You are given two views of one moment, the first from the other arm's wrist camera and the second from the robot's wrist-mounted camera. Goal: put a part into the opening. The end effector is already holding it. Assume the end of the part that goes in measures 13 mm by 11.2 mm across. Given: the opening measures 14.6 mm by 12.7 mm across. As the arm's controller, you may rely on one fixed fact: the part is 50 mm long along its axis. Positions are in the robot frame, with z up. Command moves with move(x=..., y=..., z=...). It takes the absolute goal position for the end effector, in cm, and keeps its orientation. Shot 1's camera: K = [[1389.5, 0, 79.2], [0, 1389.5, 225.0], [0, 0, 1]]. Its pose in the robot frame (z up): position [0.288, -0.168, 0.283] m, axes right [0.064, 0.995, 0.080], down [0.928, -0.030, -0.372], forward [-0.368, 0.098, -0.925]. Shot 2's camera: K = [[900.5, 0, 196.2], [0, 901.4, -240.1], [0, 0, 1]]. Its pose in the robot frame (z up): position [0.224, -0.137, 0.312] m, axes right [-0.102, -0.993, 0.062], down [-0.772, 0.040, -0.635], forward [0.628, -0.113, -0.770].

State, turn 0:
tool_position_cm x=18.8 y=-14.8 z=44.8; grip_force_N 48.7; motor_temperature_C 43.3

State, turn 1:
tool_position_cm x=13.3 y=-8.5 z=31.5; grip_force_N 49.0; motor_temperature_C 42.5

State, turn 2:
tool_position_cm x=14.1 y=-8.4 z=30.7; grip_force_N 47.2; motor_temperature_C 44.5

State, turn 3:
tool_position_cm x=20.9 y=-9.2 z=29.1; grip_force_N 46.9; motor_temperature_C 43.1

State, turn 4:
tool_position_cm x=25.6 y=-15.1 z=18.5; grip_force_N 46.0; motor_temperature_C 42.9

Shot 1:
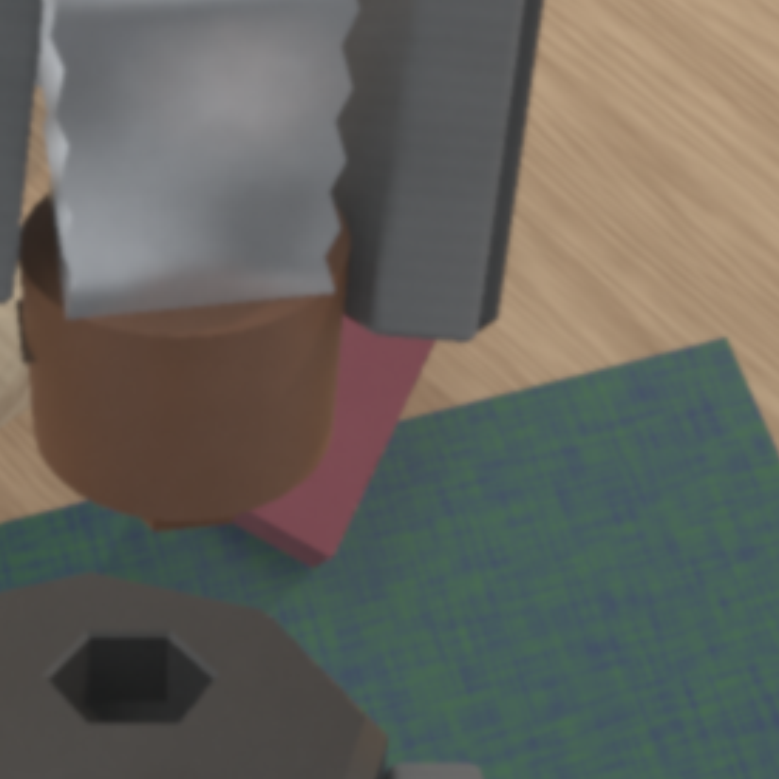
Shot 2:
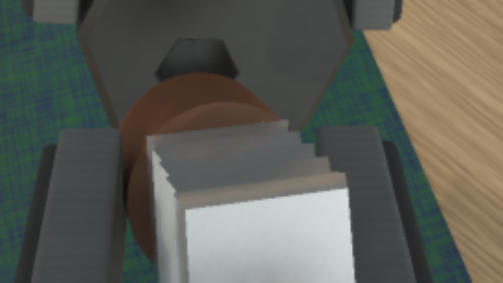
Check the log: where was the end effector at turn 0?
x=18.8 y=-14.8 z=44.8
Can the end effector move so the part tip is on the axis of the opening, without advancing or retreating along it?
move(x=25.5, y=-15.5, z=18.4)
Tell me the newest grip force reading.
46.0 N
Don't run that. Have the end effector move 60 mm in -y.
move(x=25.6, y=-21.1, z=18.5)
